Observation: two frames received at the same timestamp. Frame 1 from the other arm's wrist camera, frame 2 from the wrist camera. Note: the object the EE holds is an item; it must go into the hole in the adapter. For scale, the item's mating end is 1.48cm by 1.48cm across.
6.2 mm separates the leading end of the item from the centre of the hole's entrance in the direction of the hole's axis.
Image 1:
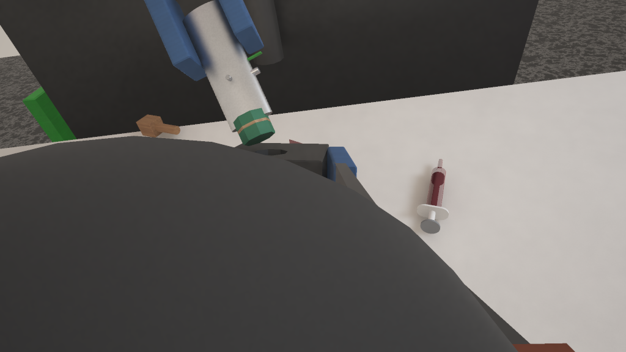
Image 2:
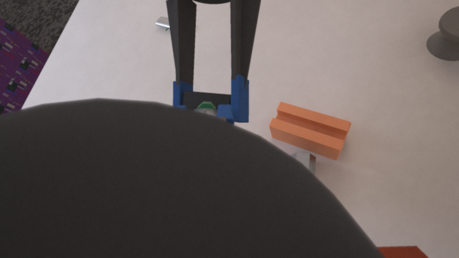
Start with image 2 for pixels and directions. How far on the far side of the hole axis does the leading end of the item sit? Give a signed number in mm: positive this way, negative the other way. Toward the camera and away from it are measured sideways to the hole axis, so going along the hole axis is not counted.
-4
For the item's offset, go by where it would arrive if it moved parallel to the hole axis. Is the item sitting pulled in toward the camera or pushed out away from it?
Pulled in toward the camera, 4 mm.
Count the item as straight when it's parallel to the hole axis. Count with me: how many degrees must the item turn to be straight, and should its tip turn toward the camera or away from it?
28 degrees, toward the camera.
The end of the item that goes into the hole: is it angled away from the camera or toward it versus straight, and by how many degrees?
Away from the camera, 28°
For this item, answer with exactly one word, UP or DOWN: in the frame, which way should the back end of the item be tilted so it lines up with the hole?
UP
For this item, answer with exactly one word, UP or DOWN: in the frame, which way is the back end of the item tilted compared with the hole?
DOWN
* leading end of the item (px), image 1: (259, 139)
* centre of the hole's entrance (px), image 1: (270, 152)
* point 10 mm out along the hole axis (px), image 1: (269, 130)
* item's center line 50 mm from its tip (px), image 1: (215, 42)
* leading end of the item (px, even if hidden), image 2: (206, 110)
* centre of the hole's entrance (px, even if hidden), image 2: (205, 111)
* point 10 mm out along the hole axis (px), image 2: (200, 110)
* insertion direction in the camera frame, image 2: [0.41, 0.00, 0.91]
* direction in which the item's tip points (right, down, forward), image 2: [-0.02, -0.30, 0.96]
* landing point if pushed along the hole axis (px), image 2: (210, 110)
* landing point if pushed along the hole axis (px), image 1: (260, 152)
